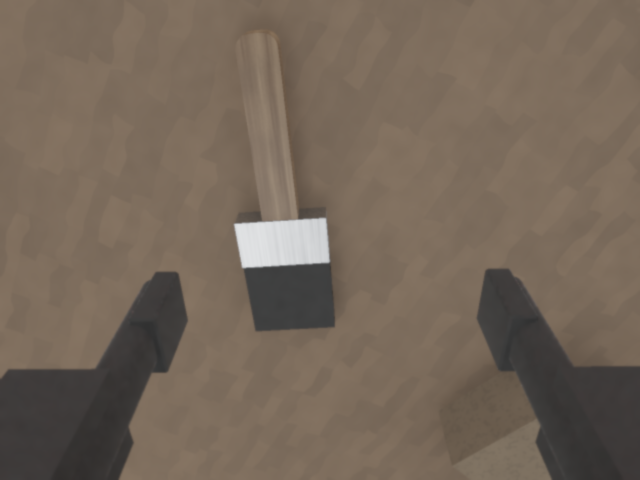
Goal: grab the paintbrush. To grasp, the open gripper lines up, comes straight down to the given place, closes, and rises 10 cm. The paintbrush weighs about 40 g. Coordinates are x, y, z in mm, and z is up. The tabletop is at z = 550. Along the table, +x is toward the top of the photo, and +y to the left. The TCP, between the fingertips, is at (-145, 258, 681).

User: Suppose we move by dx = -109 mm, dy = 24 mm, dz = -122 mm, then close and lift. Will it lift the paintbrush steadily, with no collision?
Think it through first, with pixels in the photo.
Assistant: Open fingertips: (223, 322) and (347, 321)
Their height above the table: 9 mm
Way in: clear.
The fingers overlap it by 3 mm from their tips.
Width at the pads: 46 mm
Once gripped, the pads press on it head-on.
Weight: about 40 g
Center of mass: (282, 225), 61 mm horizontally from the middle of where it's gripped
The pads can hold that.
Answer: Yes
